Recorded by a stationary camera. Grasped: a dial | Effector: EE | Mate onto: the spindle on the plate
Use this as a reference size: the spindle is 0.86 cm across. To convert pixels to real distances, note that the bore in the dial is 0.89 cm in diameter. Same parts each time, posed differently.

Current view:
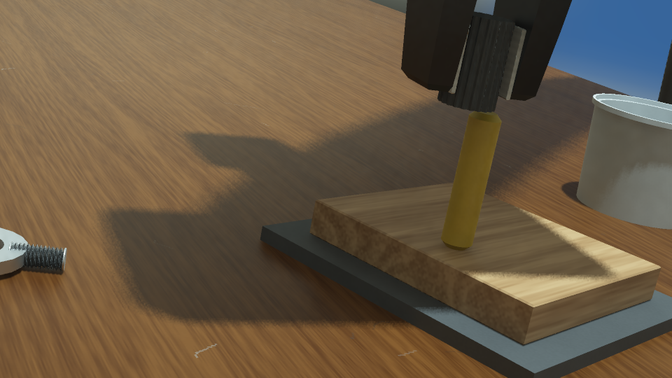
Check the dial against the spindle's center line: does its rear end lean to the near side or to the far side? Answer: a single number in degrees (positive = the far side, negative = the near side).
0.1

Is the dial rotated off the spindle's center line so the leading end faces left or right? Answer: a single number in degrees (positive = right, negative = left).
0.1

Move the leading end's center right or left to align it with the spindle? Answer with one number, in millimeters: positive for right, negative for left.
5.5
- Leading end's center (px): [466, 104]
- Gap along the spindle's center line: 2.4 mm

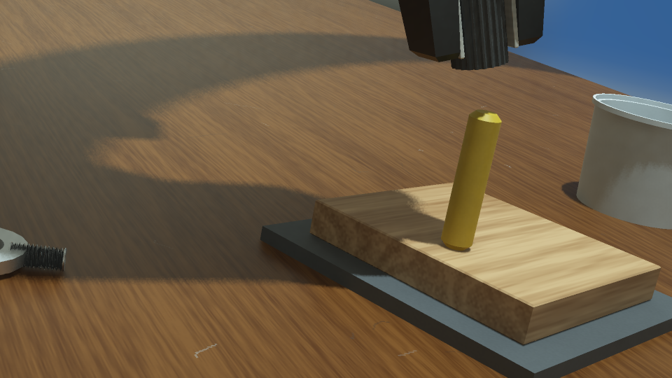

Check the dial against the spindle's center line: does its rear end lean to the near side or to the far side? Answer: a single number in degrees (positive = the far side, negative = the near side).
-4.2

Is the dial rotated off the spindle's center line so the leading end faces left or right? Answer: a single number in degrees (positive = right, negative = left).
17.4

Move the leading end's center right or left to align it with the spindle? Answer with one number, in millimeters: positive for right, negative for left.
4.4
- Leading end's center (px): [479, 64]
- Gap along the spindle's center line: 11.7 mm

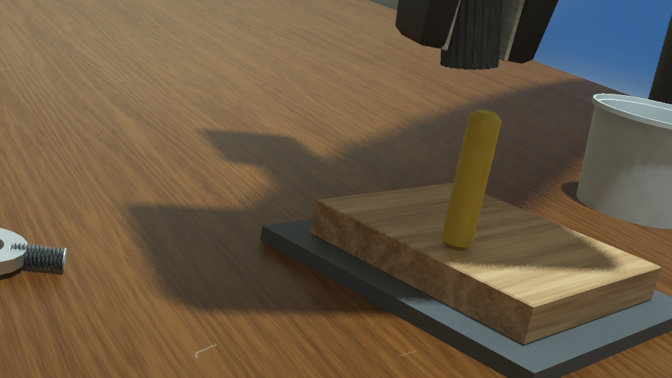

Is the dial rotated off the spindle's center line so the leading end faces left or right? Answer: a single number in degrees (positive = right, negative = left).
9.7

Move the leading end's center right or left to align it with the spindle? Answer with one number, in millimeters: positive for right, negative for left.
7.0
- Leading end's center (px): [469, 65]
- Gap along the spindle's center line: 11.4 mm

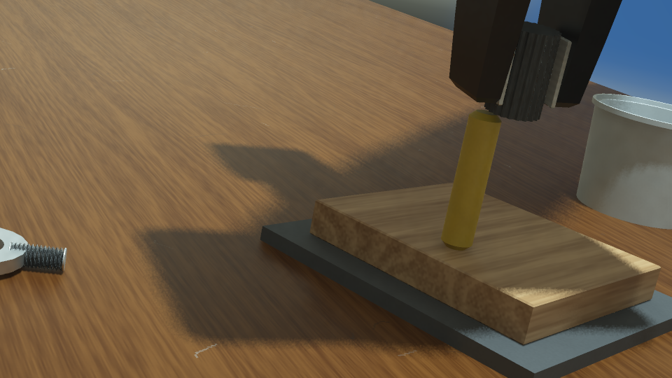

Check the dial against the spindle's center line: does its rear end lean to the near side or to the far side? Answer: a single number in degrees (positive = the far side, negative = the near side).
-5.5

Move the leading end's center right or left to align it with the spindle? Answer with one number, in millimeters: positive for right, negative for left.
-6.3
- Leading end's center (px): [512, 111]
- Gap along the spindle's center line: 1.3 mm

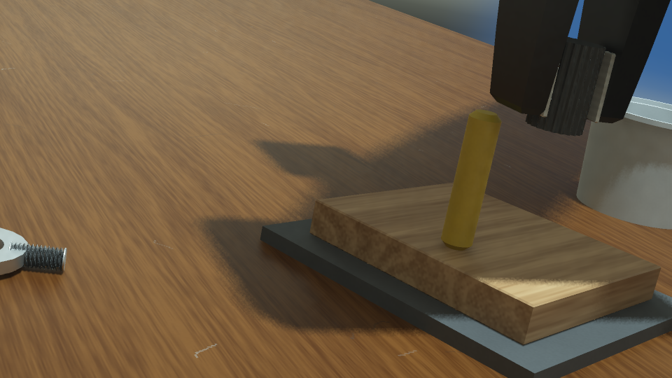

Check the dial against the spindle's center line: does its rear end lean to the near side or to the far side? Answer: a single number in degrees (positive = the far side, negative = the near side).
0.2

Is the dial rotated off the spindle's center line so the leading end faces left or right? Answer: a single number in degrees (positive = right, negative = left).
-0.5

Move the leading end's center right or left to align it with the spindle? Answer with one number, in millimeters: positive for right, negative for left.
-17.4
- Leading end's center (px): [553, 127]
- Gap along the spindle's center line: 0.2 mm

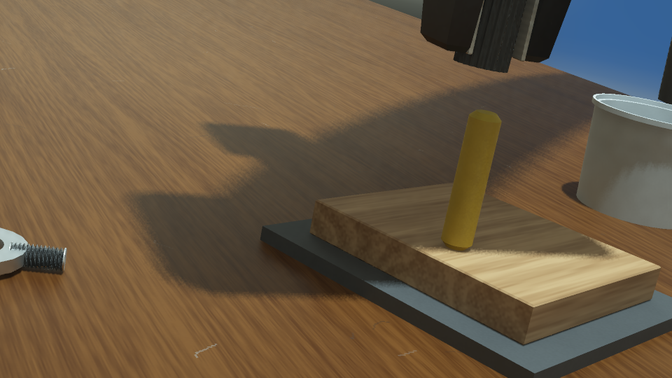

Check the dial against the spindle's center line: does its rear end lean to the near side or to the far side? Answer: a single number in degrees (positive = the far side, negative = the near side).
2.8

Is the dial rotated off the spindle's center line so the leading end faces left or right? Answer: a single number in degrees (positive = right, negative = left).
-1.5

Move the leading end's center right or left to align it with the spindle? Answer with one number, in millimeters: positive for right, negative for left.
4.3
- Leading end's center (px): [480, 66]
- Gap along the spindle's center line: 10.5 mm

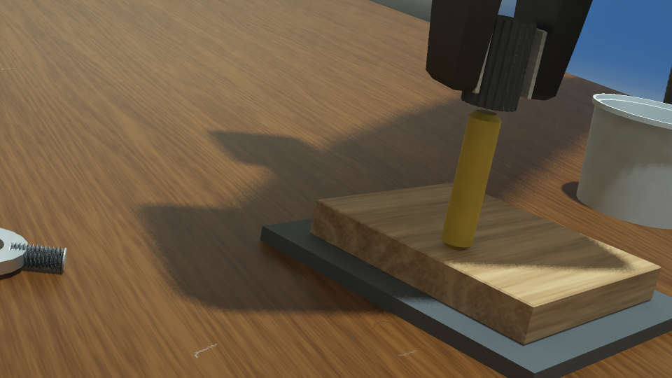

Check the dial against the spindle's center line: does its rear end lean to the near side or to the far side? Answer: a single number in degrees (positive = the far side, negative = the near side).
0.0

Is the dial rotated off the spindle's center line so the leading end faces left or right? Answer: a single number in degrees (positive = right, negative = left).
0.0

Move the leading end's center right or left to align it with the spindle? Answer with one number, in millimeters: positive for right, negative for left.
0.0
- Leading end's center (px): [488, 104]
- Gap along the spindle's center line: 2.1 mm

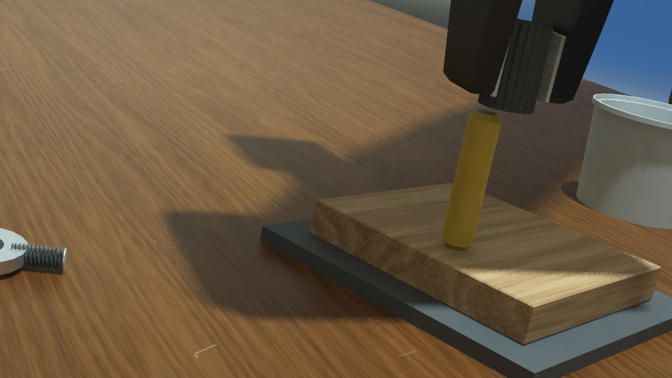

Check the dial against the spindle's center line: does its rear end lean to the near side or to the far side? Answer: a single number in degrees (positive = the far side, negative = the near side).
1.0

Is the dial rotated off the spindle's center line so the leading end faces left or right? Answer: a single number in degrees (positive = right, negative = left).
0.7

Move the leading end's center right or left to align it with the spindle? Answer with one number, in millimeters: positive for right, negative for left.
-4.4
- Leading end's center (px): [505, 107]
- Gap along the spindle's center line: 2.0 mm
